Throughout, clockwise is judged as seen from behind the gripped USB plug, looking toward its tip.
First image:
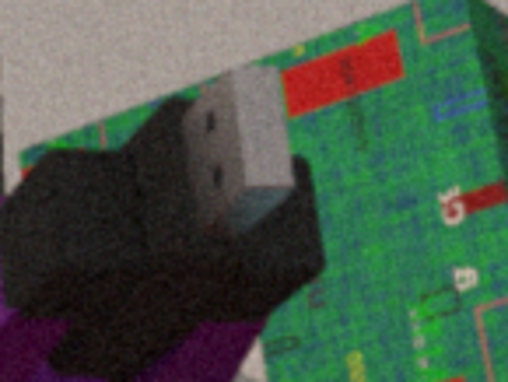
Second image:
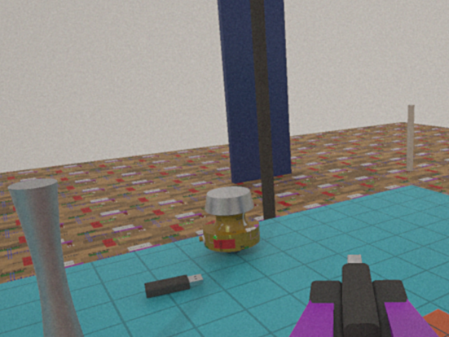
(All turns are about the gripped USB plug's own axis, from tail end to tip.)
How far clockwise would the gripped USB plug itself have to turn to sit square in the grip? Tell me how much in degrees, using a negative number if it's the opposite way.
1

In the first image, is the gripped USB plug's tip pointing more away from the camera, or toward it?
Toward

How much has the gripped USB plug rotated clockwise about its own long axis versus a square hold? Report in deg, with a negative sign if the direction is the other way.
-1
